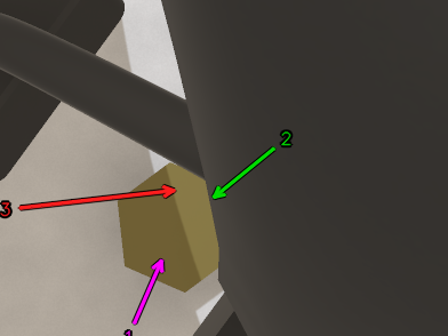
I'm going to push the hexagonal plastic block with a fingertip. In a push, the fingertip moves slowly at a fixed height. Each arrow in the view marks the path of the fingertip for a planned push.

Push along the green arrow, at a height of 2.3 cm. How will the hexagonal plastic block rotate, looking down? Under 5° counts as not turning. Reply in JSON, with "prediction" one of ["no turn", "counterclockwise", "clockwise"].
{"prediction": "no turn"}

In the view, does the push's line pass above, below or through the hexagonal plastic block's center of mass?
Through it

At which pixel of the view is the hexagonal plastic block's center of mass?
(177, 227)

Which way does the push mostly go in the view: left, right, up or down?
left

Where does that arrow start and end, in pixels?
From (273, 148) to (214, 196)
